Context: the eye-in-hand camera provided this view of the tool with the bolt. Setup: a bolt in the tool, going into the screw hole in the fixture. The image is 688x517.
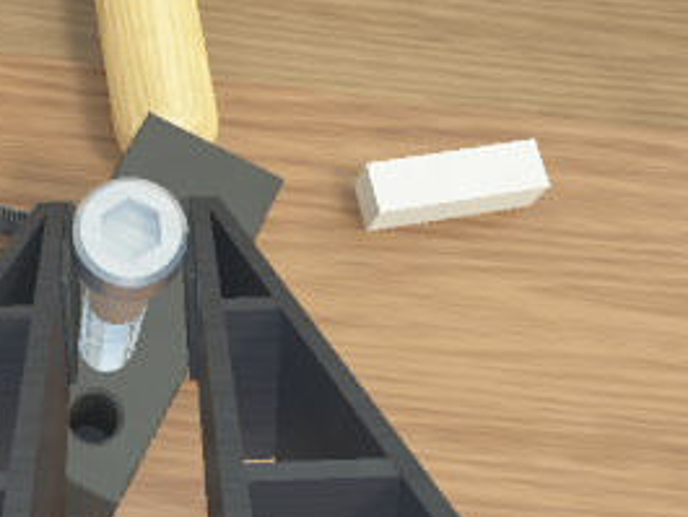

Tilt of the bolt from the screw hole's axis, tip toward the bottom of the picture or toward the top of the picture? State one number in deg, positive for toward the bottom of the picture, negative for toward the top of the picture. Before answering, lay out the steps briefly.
Tip at (106, 346)
50 mm back along its center line: (130, 232)
If it were straight, that would be at (130, 224)
The difference has a component of 7.8 px toward the bottom of the picture
At about 8.73 px/mm, that's 7.8 / 8.73 = 0.9 mm
Its tail end leans asin(0.9 / 50) = 1° that way, so its tip points toward the top of the picture
Answer: -1

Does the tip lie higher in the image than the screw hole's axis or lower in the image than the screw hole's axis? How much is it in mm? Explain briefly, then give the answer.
Tip at (106, 346), screw hole at (93, 416)
Gap along the axis ≈ 43.3 mm
Pushed straight in, it lands at (93, 409)
Its miss has a component of 7.6 px toward the top of the picture
Scale that way ≈ 5.5 px/mm
Offset = 7.6 / 5.5 = 1.4 mm
Answer: 1.4 mm higher

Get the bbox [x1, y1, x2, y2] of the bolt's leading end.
[79, 321, 132, 372]

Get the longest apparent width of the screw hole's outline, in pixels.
51

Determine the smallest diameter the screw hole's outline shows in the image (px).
50

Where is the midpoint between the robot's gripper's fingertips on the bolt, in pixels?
(130, 250)

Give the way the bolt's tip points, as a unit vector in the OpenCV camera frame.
[-0.09, 0.34, 0.94]
